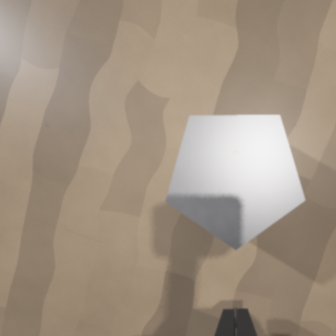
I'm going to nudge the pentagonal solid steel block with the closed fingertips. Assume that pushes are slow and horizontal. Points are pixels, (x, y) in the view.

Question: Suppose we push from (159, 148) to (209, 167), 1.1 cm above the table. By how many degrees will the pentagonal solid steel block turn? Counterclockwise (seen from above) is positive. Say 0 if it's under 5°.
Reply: 0
